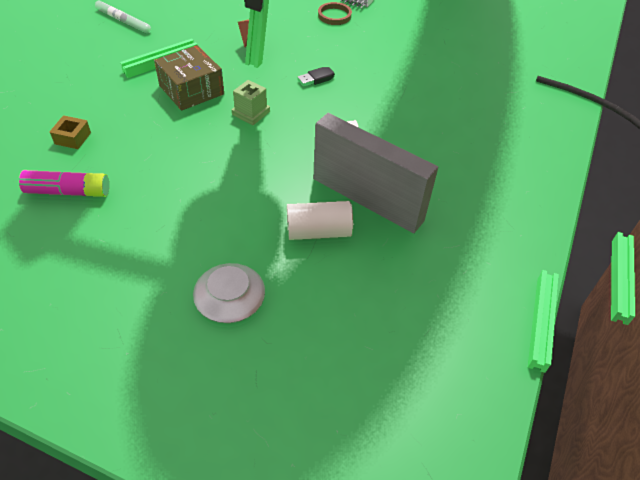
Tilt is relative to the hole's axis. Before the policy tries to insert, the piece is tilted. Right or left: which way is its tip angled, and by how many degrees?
Left, 8.3 degrees
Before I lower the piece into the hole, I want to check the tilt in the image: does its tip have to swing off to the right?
Yes
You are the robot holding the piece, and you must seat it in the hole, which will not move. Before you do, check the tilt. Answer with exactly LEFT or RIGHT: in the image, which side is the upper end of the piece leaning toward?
RIGHT
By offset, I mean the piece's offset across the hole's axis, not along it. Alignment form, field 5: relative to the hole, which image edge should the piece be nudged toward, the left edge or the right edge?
Left edge
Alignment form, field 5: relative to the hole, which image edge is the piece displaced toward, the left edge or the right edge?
Right edge
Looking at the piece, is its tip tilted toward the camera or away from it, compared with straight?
toward
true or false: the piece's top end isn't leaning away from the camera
false
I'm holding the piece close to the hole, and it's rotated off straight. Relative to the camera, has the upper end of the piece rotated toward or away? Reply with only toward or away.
away
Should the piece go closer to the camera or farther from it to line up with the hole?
Closer
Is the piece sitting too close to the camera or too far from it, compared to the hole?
Too far
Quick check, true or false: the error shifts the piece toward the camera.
False
